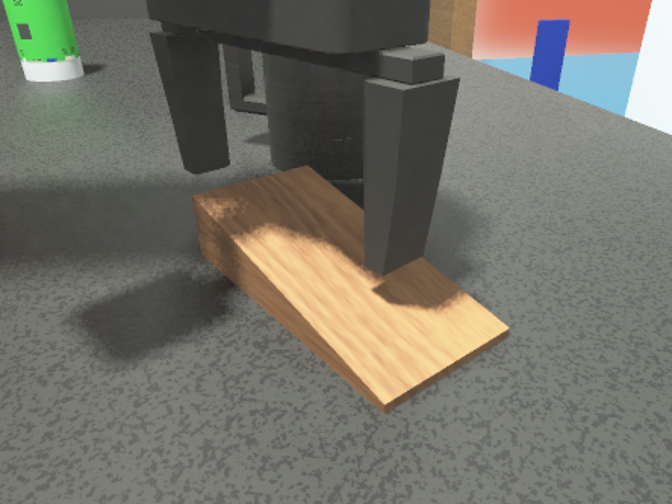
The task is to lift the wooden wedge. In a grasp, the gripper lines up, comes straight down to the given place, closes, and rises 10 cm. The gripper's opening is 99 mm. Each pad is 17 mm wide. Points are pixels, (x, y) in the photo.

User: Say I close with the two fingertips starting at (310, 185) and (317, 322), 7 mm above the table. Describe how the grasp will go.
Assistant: A finger hits the wooden wedge on the way in.
